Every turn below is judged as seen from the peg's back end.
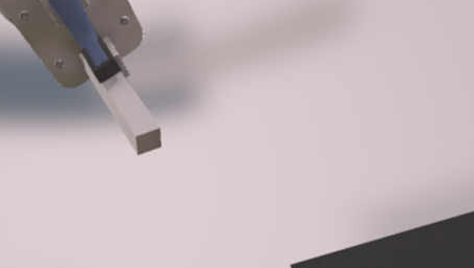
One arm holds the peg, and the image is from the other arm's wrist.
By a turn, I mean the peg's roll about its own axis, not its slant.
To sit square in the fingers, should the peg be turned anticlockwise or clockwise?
Clockwise
